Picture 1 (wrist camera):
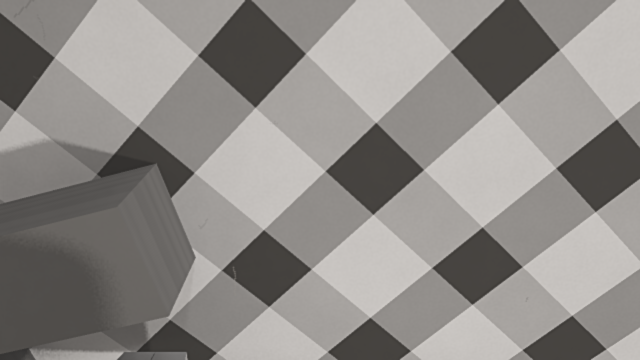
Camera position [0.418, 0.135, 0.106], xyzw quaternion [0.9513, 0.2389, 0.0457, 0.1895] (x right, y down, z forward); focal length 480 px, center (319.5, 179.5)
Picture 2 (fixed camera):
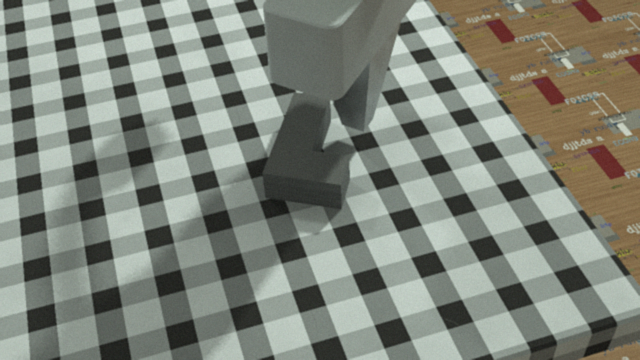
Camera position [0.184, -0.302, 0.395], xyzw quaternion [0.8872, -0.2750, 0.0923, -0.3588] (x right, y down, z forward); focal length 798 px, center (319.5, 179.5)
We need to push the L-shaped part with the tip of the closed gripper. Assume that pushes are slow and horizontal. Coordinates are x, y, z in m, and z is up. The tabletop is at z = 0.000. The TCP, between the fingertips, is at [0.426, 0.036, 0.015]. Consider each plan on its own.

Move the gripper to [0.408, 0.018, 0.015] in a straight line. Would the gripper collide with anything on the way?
No.

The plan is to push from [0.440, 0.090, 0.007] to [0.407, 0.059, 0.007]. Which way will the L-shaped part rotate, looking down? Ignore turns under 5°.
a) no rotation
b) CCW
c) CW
a

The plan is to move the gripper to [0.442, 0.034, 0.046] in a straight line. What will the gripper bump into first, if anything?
Nothing

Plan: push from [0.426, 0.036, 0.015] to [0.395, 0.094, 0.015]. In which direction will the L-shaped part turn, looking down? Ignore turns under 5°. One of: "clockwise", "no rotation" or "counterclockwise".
counterclockwise

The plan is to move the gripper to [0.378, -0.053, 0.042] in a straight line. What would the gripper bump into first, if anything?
Nothing

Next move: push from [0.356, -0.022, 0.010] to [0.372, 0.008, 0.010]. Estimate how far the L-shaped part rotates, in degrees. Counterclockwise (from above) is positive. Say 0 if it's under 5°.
0

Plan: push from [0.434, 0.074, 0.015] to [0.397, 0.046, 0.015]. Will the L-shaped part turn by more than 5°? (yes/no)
no

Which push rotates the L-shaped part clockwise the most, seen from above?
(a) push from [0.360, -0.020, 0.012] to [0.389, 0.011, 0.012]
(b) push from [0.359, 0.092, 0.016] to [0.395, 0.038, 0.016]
(b)
